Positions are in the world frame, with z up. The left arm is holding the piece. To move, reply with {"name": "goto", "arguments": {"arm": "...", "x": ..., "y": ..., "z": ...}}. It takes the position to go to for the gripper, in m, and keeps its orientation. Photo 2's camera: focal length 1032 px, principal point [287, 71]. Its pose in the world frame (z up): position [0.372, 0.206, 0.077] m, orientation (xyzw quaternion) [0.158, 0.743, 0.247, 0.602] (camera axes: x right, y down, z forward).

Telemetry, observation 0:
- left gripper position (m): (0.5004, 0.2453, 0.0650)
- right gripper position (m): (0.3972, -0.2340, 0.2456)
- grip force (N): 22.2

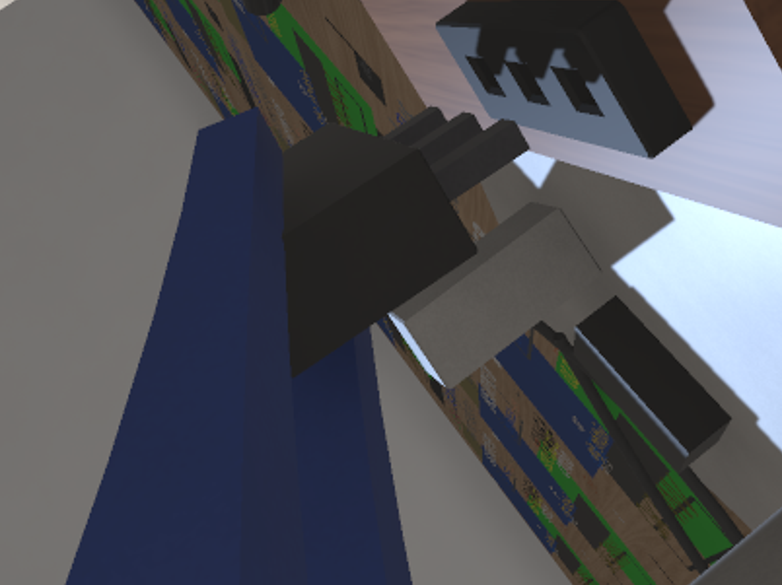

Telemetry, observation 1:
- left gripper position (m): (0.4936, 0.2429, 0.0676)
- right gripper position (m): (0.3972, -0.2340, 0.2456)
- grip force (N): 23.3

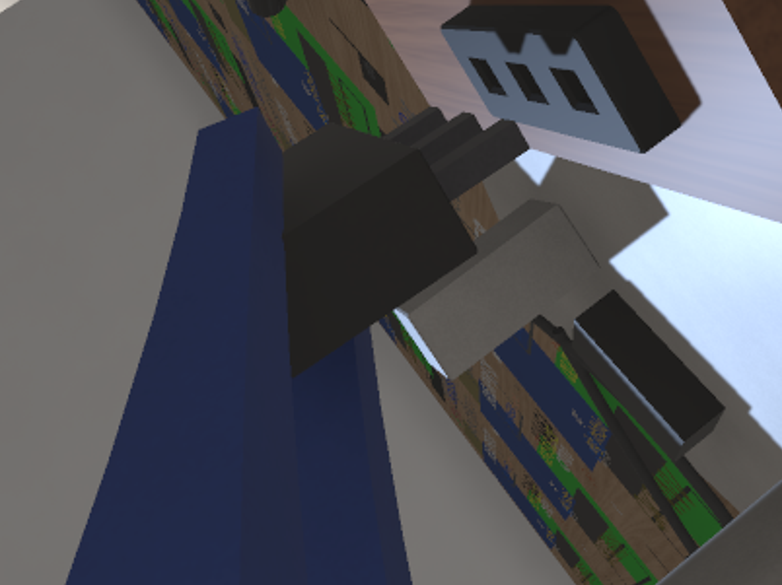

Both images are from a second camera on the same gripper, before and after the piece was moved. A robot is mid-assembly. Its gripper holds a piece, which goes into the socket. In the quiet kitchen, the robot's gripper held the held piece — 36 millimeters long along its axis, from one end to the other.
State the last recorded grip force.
23.3 N

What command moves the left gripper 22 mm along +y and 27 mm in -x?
{"name": "goto", "arguments": {"arm": "left", "x": 0.4666, "y": 0.2649, "z": 0.0676}}

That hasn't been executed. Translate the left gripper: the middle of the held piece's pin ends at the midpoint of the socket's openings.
{"name": "goto", "arguments": {"arm": "left", "x": 0.4956, "y": 0.2430, "z": 0.0584}}
